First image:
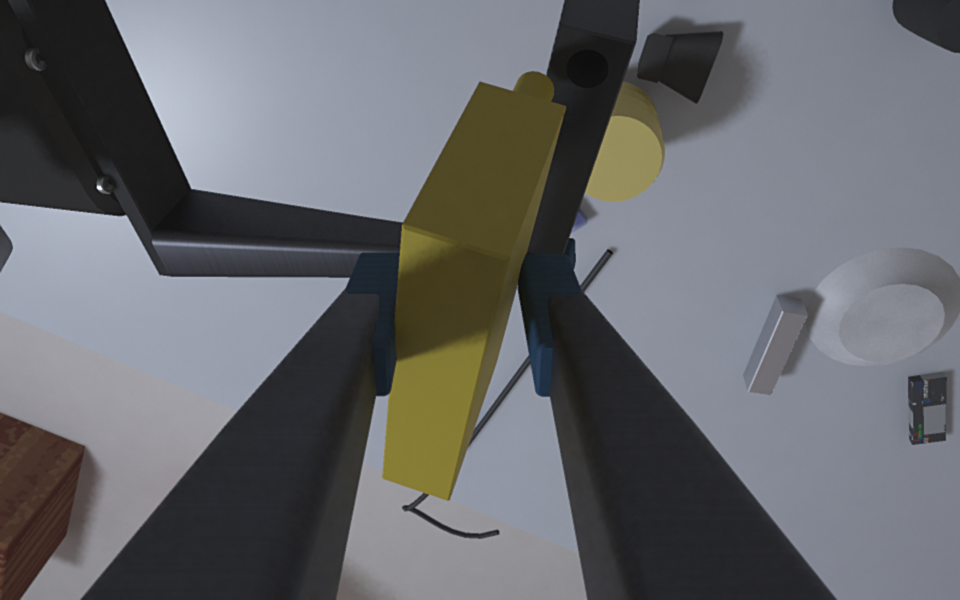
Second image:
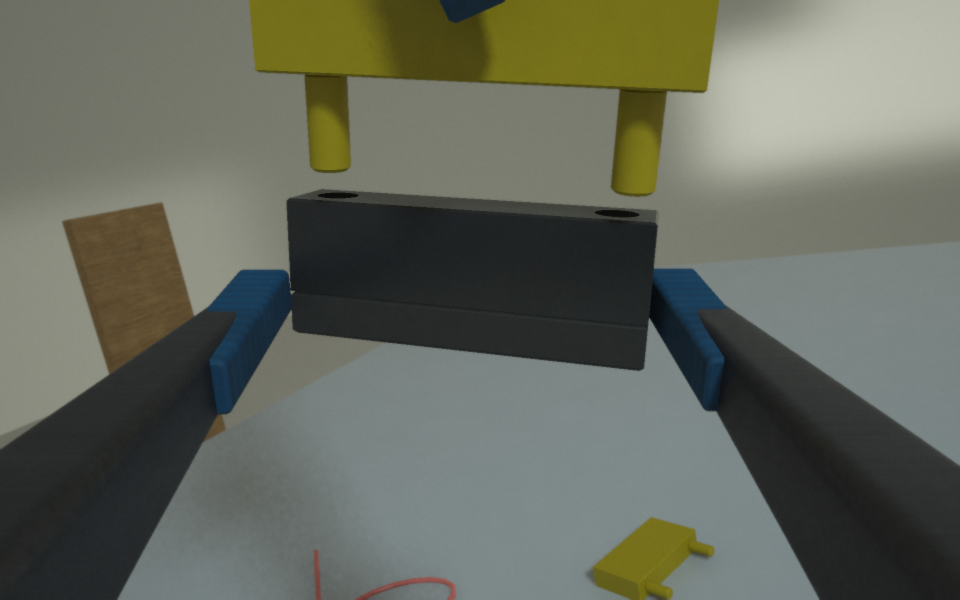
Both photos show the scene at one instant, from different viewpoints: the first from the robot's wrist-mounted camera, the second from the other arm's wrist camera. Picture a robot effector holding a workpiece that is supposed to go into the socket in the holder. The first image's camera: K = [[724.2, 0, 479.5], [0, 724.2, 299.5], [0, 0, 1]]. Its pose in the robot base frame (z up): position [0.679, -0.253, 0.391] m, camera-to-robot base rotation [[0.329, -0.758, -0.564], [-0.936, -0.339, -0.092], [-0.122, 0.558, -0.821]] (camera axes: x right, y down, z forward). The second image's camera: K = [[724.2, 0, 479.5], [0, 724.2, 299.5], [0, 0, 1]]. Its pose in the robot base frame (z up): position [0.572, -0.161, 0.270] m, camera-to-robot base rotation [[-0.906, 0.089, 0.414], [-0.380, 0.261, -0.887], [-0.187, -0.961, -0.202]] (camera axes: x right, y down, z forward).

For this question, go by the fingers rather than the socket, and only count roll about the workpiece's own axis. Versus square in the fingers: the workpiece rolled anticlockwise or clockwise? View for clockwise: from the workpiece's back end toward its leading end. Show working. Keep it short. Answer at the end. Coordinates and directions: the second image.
Across its leading end, its midline runs from (312, 168) to (654, 194)
Square in the fingers, that would run from (304, 172) to (653, 189)
So it's rolled about 7° clockwise
=> Clockwise
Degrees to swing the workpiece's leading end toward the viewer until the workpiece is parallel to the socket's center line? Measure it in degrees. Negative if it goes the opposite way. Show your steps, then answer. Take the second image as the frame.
If it were straight, the workpiece would be seen about 83° from end-on
It's seen about 78° from end-on
Its back end leans 83 - 78 = 5° toward the viewer, so its leading end points away from the viewer
=> 5
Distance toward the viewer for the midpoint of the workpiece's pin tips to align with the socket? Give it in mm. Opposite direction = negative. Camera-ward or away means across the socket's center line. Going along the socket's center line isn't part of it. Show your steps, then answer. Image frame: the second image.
The second image: leading end at (475, 180), socket at (471, 204)
The first image: leading end at (511, 195), socket at (554, 179)
Let g be the gap along the axis, d the offset away from the second image's camera, and s the offset to the right in the second image
s ≈ 0.5 mm
In the second image it looks 3.6 mm out along the axis: 0.99 g + 0.15 d = 3.6
In the first image it looks -7.6 mm across the axis (right is positive): 0.99 d + 0.17 s = -7.6
Solving: g = 4.8 mm, d = -7.8 mm
=> -7.8
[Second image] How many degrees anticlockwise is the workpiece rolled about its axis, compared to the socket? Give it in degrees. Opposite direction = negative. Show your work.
Across its leading end, its midline runs from (312, 168) to (654, 194)
Matched to the socket, that would run from (313, 167) to (654, 194)
So it's rolled about 1° anticlockwise
=> 1
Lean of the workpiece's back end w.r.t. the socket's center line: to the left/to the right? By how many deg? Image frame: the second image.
0 degrees
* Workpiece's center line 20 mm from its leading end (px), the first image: (482, 265)
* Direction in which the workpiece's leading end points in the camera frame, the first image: [0.28, -0.71, 0.65]
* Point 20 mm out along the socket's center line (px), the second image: (474, 78)
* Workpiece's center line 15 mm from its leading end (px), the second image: (477, 79)
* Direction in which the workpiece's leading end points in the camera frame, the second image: [-0.02, 0.93, 0.37]
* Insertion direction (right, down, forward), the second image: [-0.03, 0.96, 0.28]
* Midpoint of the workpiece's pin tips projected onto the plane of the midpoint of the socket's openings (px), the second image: (474, 211)
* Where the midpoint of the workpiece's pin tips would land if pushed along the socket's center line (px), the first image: (515, 179)
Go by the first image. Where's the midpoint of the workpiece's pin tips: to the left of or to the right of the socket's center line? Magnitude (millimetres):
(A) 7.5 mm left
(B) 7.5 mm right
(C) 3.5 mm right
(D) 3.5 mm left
A
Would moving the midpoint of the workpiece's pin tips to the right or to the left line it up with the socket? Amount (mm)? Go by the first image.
7.5 mm right
